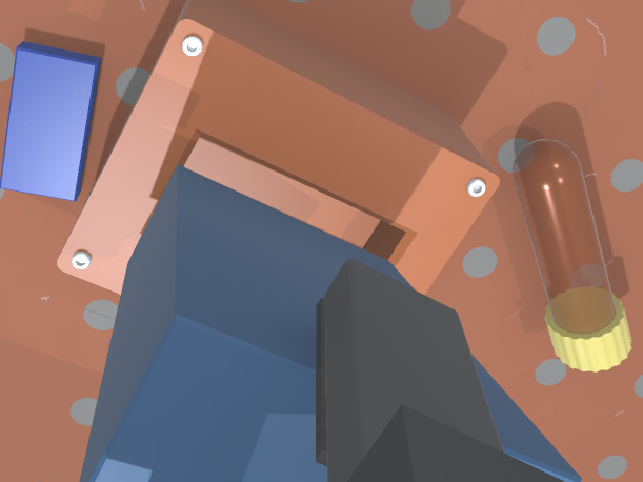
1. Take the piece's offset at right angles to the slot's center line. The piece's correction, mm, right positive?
5.0 mm

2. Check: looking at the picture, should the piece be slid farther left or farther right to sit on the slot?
Farther right

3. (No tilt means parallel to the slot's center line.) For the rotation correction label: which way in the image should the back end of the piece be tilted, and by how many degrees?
Left, 6.4°

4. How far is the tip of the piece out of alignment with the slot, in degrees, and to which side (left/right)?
6.4 degrees, left

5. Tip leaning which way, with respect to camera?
Away from the camera.
